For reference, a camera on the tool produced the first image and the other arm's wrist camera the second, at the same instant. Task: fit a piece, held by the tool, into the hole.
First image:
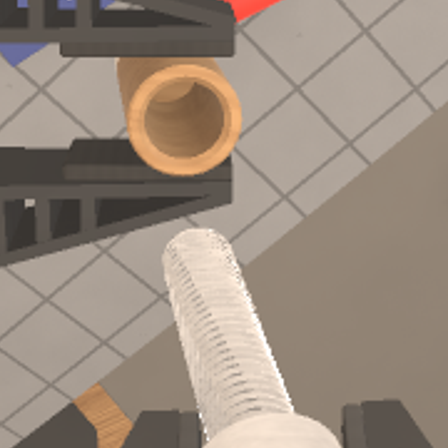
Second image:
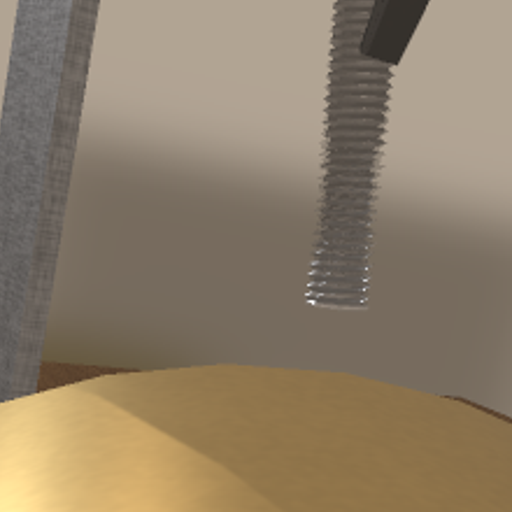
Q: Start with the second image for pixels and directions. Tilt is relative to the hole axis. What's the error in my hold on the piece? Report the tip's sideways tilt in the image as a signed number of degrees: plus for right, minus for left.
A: -4°
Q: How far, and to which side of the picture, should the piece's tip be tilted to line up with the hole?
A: 4° to the right
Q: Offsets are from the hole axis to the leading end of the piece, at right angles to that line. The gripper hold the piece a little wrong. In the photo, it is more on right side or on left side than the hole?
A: Right side
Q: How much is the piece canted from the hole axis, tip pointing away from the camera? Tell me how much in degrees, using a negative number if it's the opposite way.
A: -2
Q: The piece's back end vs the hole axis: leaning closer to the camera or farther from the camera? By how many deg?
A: Farther, 2°
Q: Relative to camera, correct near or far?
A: Near
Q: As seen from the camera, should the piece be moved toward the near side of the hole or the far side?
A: near
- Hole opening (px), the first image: (185, 122)
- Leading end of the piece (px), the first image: (196, 257)
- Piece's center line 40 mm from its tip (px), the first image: (254, 437)
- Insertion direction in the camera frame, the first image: [-0.15, -0.30, 0.94]
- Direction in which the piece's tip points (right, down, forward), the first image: [-0.17, -0.36, 0.92]
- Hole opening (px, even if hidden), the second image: (226, 376)
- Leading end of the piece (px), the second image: (336, 307)
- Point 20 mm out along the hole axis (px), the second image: (228, 243)
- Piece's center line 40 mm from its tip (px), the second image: (364, 29)
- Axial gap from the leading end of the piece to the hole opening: 10.6 mm
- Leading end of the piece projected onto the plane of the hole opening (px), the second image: (334, 376)
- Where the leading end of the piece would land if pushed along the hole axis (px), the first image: (188, 228)
